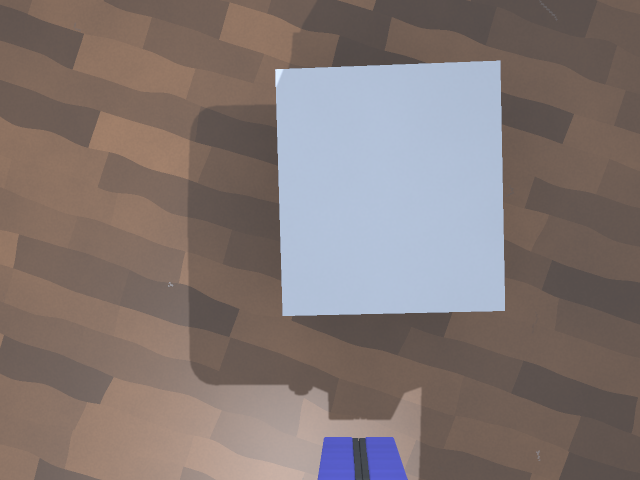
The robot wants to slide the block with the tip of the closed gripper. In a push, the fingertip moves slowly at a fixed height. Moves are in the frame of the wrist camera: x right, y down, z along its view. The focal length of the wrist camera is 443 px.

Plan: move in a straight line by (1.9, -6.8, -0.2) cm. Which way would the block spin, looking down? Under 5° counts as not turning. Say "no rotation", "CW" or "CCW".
CCW

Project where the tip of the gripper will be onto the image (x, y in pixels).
(424, 231)

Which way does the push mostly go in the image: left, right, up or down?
up

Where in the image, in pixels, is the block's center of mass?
(383, 194)

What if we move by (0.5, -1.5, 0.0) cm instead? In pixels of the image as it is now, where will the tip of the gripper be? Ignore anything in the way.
(373, 403)

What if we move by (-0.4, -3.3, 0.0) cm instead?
(346, 345)

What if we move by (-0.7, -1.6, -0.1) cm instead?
(336, 404)
